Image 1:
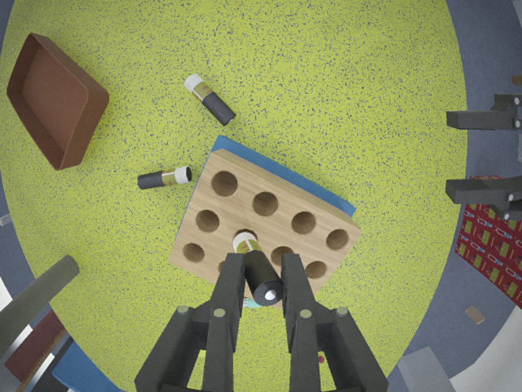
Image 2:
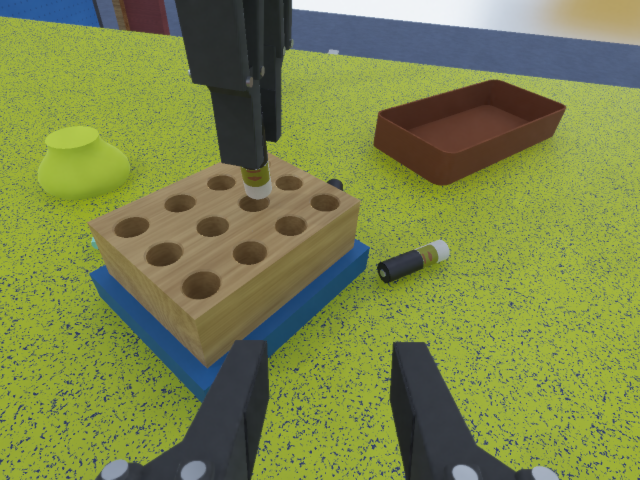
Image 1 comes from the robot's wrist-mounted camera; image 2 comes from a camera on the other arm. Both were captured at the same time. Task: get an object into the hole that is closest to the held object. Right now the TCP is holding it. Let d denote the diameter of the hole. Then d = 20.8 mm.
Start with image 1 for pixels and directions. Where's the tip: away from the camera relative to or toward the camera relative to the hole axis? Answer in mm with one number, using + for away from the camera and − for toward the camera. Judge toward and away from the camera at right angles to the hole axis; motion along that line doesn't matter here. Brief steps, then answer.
Image 1: tip at (244, 242), hole at (245, 240)
Image 2: tip at (258, 189), hole at (253, 202)
Let g be the gap along the axis, d the offset away from image 1's camera, and s the offset to the right in image 1
s ≈ -0.6 mm
In image 1 it looks 2.1 mm out along the axis: 0.48 g + 0.88 d = 2.1
In image 2 it looks 8.7 mm out along the axis: 0.8 g + 0.32 d - 0.5 s = 8.7
Solving: g = 12.2 mm, d = -4.3 mm
Answer: -4.3
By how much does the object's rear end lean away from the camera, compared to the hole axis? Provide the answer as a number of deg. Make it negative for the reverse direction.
-5
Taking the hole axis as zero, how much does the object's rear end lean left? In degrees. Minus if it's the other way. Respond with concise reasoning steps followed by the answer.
Tip at (244, 242)
50 mm back along its center line: (262, 278)
If it were straight, that would be at (237, 283)
The difference has a component of 23.6 px right
At about 1.71 px/mm, that's 23.6 / 1.71 = 13.8 mm
Its rear end leans asin(13.8 / 50) = 16° that way, so its tip points left
Answer: -16
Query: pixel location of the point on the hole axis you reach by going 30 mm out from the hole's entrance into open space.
(242, 259)
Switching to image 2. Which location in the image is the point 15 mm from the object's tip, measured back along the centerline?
(256, 174)
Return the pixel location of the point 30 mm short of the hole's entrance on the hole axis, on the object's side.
(251, 165)
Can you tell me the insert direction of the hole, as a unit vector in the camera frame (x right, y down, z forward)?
[-0.06, 0.75, 0.66]
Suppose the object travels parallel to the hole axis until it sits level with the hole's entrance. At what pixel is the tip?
(259, 203)
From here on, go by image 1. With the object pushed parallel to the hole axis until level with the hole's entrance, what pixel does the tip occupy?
(245, 235)
